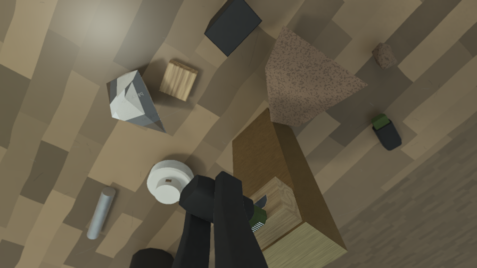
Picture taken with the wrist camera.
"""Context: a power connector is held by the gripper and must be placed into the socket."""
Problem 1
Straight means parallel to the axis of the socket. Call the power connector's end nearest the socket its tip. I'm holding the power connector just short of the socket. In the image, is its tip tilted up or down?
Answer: Up
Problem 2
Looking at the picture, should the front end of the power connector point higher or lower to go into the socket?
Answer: lower
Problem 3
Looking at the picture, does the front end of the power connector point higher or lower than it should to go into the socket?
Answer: higher
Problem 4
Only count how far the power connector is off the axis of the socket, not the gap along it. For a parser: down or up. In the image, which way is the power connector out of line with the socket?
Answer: down
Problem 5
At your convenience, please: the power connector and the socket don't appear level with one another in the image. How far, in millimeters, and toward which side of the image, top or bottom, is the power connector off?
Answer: Toward the bottom, 8.0 mm
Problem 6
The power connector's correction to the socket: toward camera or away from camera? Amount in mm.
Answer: Away from camera, 10.0 mm.
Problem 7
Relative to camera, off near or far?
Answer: Near
